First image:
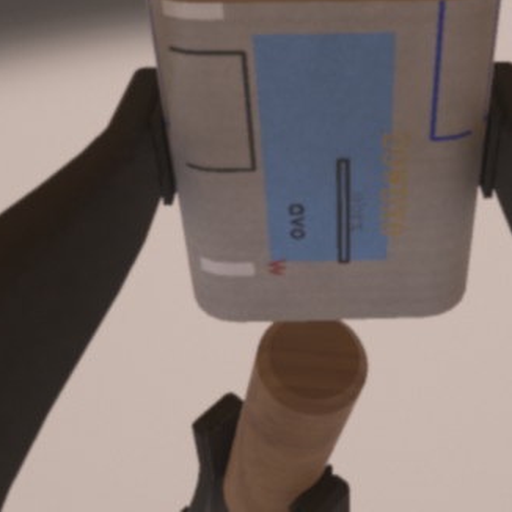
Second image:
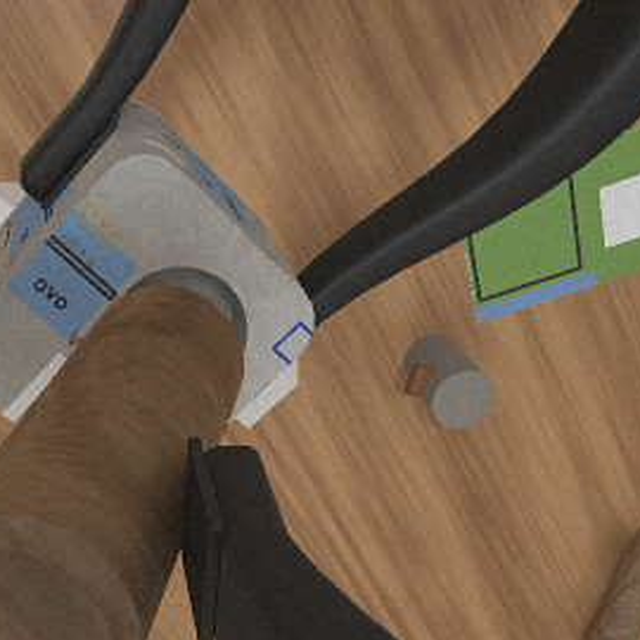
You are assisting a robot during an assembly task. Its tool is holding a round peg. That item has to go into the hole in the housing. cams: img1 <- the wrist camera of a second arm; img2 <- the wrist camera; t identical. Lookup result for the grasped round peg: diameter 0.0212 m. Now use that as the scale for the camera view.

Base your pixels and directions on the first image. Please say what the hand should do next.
Tilt the round peg's tail end 12° right and 11° toward the camera, pivoting on its leading end. Shift the round peg 0.0073 m right and 0.0017 m away from the camera. Then push it straight in.
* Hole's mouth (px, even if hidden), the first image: (354,238)
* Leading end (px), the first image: (314,354)
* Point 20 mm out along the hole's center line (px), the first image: (354,321)
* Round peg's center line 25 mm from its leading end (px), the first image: (293,414)
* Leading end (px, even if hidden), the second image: (167,359)
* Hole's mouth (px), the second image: (178,335)
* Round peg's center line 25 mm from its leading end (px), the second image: (125,434)
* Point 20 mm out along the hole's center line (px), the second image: (191,383)
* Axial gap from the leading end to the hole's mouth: 0.0266 m
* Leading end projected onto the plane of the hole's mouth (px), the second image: (152,297)
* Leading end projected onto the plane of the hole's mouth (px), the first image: (310,246)
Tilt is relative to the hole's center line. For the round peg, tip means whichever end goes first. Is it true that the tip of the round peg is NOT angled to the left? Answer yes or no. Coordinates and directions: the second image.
yes
